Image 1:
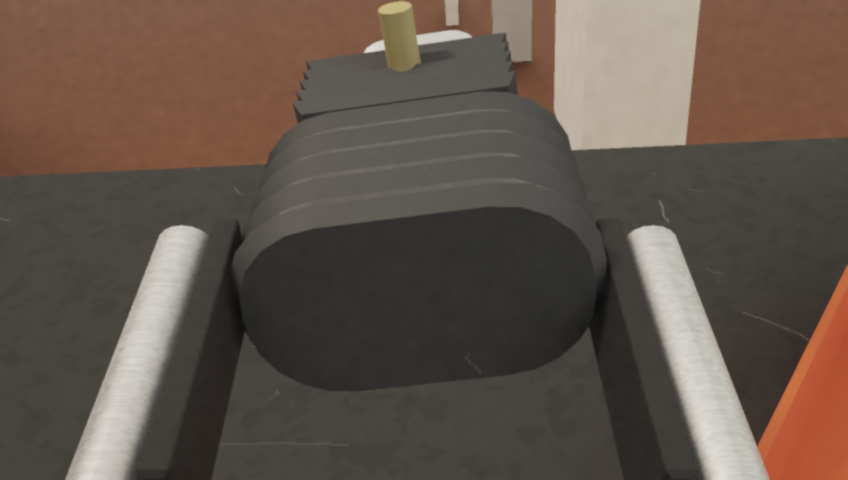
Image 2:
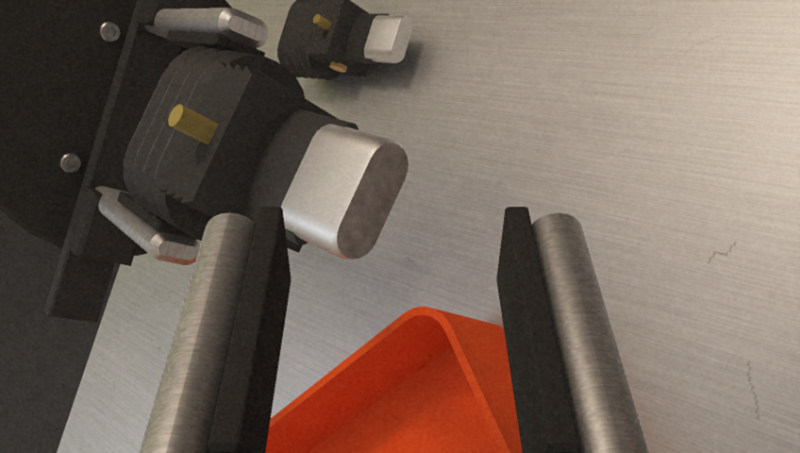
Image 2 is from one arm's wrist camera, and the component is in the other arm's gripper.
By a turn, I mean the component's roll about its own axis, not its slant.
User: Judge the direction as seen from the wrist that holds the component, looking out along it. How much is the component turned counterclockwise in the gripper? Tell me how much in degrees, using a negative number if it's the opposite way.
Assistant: 9
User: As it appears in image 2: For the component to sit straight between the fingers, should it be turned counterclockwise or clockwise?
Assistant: counterclockwise
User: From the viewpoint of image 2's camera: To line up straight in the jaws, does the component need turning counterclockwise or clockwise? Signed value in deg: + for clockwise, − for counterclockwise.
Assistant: -9
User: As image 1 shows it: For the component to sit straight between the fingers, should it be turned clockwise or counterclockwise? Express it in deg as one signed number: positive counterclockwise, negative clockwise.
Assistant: -9
